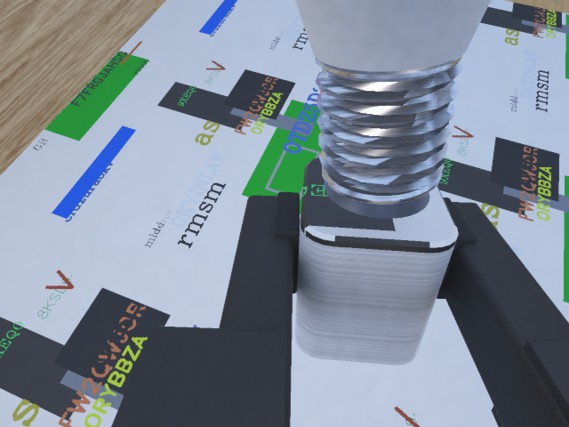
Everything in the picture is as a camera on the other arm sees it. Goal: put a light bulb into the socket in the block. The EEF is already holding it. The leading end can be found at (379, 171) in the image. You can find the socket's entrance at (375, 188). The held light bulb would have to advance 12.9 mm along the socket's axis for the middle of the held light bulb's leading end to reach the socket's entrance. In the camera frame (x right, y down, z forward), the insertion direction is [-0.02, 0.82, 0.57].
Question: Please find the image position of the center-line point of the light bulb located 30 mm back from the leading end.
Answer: (388, 20)
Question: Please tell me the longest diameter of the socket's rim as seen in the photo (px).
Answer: 106 px
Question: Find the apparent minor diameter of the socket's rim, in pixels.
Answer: 53 px
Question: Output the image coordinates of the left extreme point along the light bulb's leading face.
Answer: (326, 167)
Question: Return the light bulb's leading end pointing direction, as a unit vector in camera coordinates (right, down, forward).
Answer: [0.09, 0.78, 0.61]
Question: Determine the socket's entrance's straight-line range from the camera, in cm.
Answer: 10.6 cm
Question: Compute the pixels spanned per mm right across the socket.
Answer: 3.9
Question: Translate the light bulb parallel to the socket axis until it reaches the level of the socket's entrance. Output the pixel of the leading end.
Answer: (371, 219)
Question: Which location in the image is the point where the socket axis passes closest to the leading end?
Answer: (383, 143)
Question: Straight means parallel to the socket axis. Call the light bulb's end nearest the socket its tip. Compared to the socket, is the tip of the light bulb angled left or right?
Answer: Right.
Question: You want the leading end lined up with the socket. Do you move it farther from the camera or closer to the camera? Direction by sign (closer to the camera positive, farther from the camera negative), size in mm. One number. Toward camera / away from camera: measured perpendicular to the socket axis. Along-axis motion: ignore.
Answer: -14.7
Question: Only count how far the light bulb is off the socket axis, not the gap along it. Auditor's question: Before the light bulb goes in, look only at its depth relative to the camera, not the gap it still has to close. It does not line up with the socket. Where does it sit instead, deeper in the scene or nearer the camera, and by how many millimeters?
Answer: Nearer the camera, 14.7 mm
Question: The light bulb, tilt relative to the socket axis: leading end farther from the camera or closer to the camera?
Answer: Farther
